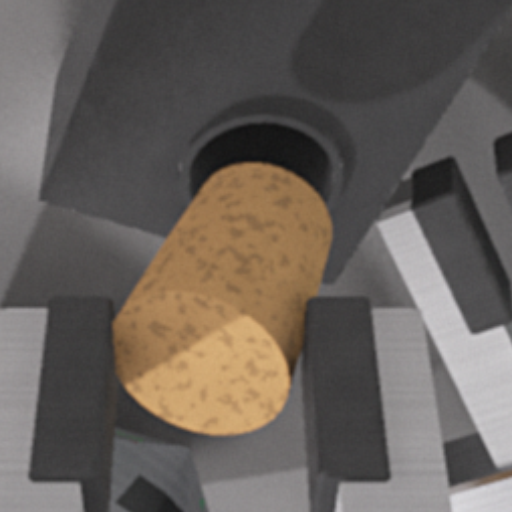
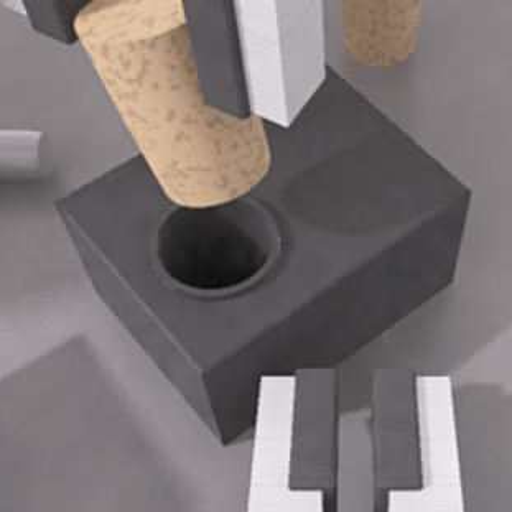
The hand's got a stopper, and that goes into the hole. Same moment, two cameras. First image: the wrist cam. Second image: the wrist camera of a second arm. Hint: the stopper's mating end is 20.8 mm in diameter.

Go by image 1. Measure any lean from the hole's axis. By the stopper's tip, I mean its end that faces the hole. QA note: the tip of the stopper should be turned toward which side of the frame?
Left

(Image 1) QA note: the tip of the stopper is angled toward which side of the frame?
Right

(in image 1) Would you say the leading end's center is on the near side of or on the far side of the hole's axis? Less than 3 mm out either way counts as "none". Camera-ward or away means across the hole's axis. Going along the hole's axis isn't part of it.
near side

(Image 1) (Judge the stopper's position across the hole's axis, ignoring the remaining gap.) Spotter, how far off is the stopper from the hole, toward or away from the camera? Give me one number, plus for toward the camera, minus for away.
+4.6 mm

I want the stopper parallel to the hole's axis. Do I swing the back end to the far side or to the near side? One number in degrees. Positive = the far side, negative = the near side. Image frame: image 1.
6

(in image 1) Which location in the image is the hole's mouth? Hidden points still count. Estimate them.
(261, 181)

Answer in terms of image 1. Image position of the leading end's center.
(263, 222)

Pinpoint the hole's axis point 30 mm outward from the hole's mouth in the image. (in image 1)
(267, 333)

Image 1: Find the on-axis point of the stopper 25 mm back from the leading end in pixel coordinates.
(207, 343)

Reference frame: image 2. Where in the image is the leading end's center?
(216, 170)

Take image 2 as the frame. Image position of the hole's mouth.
(214, 241)

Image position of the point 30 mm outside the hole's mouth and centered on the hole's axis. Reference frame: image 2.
(186, 117)

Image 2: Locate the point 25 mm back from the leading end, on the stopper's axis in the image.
(159, 28)

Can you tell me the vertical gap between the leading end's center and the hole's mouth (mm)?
14.1 mm

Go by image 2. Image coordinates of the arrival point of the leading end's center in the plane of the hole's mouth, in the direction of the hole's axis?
(227, 223)

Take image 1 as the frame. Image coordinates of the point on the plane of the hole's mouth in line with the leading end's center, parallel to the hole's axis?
(260, 156)
